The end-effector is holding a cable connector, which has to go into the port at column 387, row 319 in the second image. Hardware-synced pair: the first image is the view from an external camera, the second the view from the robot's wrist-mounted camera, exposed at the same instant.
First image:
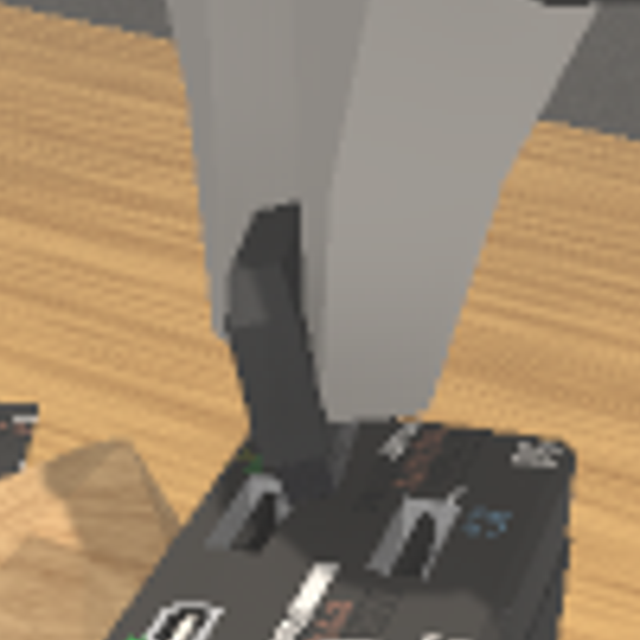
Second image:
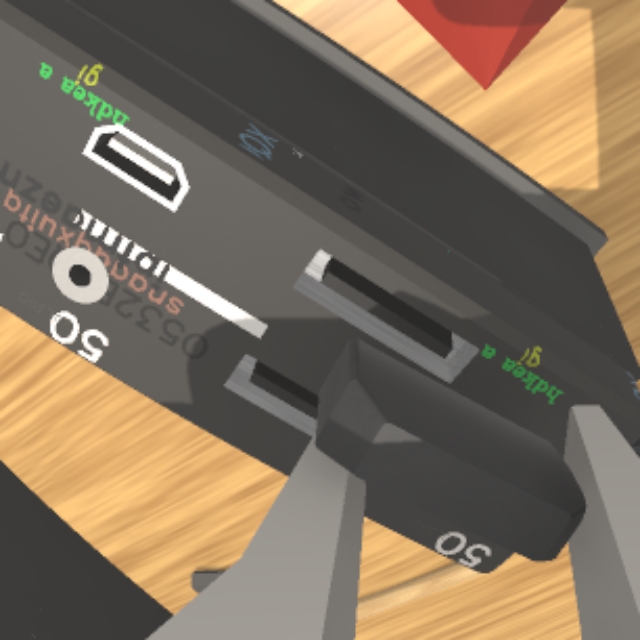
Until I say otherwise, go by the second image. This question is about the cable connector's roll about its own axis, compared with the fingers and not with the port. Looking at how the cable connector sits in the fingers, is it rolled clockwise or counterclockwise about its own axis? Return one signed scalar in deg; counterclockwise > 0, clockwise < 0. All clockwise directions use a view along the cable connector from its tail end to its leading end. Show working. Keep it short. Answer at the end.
Across its leading end, its midline runs from x=422, y=425 to x=446, y=386
Square in the fingers, that would run from x=434, y=428 to x=434, y=384
So it's rolled about 31° clockwise
=> -31
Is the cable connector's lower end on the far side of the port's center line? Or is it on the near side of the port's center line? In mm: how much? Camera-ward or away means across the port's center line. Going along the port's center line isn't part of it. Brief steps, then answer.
The second image: leading end at x=434, y=406, port at x=387, y=319
The first image: leading end at x=324, y=460, port at x=255, y=513
Let g be the gap along the axis, d the offset away from the second image's camera, and s the offset to the right in the second image
s ≈ 7.7 mm
In the second image it looks 12.9 mm out along the axis: 0.49 g + 0.87 d - 0.06 s = 12.9
In the first image it looks 8.2 mm out along the axis: 0.94 g + 0.13 d + 0.33 s = 8.2
Solving: g = 4.2 mm, d = 13.0 mm
=> far side, 13.0 mm
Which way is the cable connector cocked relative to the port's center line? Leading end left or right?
left
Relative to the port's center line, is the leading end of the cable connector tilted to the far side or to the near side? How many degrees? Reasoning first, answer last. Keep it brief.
Leading end at x=434, y=406
30 mm back along its center line: x=462, y=484
If it were straight, that would be at x=434, y=543
The difference has a component of 51.7 px to the near side
At about 5.77 px/mm, that's 51.7 / 5.77 = 9.0 mm
Its tail end leans asin(9.0 / 30) = 17° that way, so its leading end points to the far side
=> far side, 17°
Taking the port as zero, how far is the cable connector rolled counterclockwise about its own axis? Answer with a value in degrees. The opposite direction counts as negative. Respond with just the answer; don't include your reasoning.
4
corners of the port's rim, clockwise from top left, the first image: x=250, y=475, x=305, y=482, x=260, y=554, x=203, y=545
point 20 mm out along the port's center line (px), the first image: x=267, y=376
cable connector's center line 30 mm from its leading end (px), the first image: x=274, y=261
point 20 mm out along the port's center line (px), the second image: x=380, y=394
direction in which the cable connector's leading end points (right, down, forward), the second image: [-0.11, -0.17, 0.98]
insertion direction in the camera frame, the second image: [0.00, -0.46, 0.89]
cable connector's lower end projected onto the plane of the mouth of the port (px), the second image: x=434, y=391
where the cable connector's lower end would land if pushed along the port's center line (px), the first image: x=321, y=488
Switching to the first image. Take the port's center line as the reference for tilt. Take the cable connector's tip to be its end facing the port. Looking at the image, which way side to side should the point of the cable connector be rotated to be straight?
Left
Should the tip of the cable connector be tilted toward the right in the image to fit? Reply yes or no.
no
